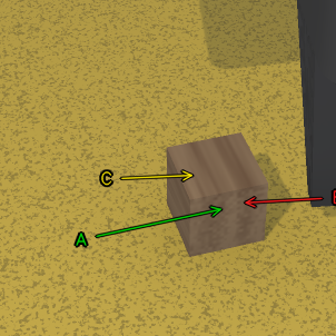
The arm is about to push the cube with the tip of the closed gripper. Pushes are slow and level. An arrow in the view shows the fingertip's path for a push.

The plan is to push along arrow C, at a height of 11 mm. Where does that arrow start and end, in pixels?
From (121, 178) to (191, 175)

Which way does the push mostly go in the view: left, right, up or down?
right

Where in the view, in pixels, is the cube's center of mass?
(215, 194)

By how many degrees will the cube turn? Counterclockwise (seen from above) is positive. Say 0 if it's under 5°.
-26
